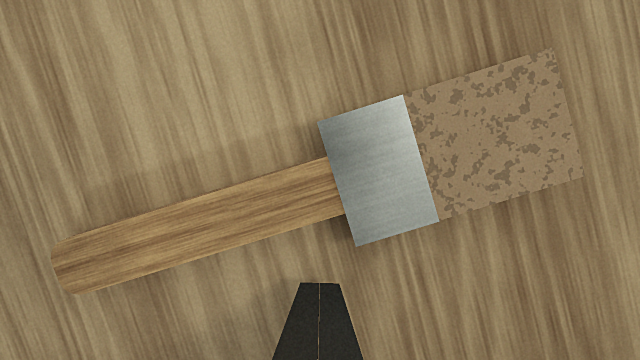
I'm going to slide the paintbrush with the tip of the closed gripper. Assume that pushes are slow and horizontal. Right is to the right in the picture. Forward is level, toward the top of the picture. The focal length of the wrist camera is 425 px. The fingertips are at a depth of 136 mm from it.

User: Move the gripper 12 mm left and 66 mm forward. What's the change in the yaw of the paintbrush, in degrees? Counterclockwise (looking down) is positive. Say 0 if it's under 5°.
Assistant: -36
